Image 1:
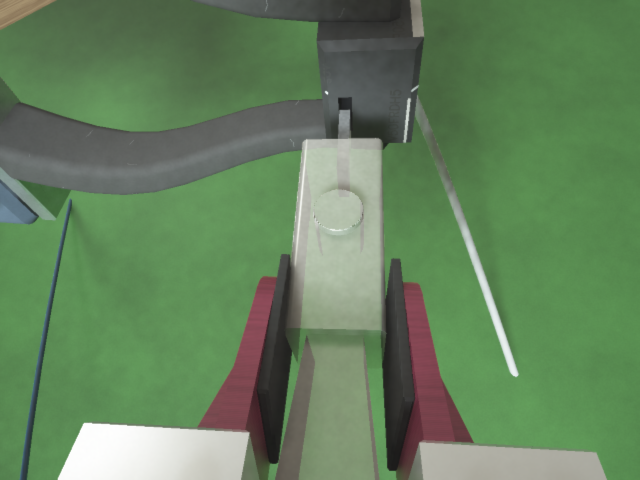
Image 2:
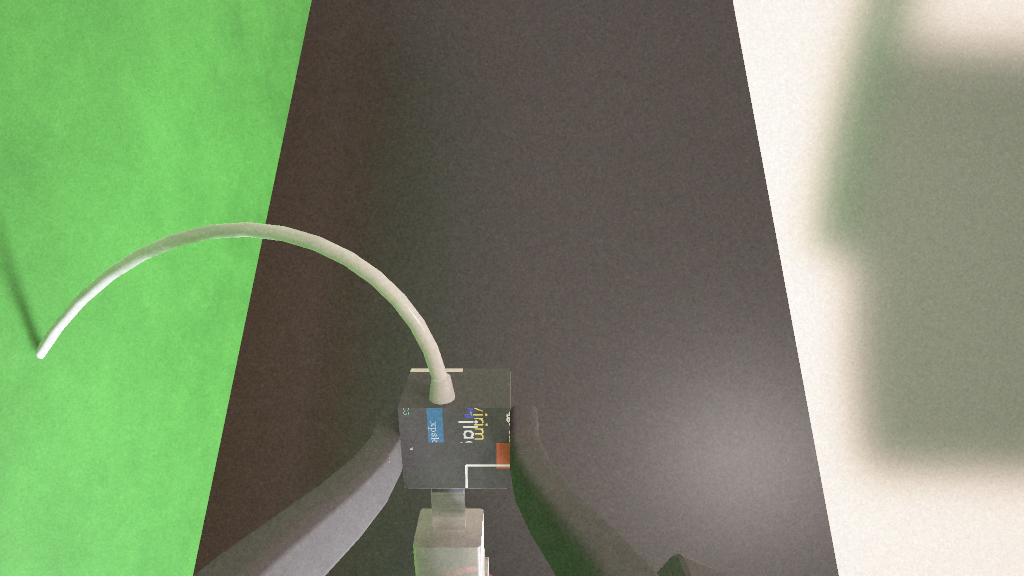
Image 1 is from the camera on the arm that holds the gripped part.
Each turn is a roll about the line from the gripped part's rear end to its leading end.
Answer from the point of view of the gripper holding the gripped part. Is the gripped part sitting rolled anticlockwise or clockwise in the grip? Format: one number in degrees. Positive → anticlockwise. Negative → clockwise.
4
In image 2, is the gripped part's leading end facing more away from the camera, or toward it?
Toward
